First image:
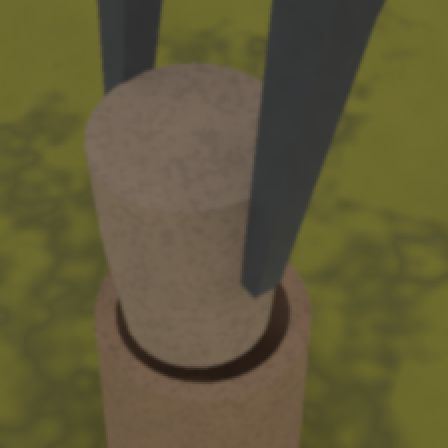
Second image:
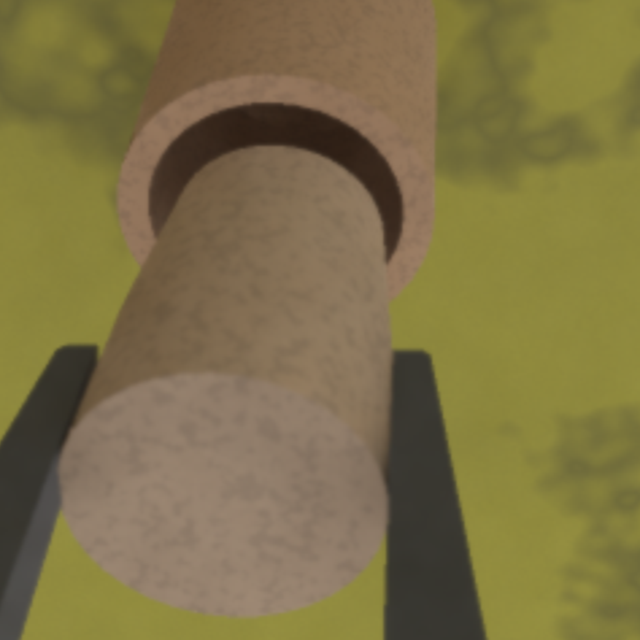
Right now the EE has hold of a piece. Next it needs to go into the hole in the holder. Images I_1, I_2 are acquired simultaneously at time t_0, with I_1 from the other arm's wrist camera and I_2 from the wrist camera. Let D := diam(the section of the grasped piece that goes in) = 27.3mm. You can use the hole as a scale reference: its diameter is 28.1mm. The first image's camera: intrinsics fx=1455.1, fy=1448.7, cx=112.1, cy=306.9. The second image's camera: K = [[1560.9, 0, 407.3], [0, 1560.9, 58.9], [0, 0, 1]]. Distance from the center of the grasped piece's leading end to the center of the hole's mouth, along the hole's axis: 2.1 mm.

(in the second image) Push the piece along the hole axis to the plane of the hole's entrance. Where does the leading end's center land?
x=280, y=222
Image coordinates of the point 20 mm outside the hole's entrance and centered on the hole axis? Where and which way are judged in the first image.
x=202, y=231
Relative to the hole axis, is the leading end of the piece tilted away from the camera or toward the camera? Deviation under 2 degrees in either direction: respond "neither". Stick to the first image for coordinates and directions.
neither
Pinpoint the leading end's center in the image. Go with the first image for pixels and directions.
x=197, y=309
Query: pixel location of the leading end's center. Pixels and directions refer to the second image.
x=278, y=233
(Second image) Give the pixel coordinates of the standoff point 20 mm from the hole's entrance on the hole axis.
x=256, y=328
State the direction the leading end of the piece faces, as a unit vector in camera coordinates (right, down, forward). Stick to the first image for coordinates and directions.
[0.08, 0.62, 0.78]
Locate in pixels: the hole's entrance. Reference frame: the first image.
x=202, y=311
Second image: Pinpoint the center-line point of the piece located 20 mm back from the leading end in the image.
x=253, y=354
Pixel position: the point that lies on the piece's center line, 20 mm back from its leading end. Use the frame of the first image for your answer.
x=193, y=227
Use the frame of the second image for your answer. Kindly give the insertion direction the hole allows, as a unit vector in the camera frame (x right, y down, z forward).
[0.02, -0.49, 0.87]
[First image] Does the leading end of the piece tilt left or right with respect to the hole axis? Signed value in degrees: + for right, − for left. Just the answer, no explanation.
+1
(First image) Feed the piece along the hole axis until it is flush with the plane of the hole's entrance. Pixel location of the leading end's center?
x=197, y=317
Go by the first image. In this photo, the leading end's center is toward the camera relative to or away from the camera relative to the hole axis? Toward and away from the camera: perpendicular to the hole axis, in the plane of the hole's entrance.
Toward
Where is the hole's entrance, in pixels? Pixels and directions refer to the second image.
x=275, y=212
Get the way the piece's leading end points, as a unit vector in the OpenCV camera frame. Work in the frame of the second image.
[0.05, -0.49, 0.87]
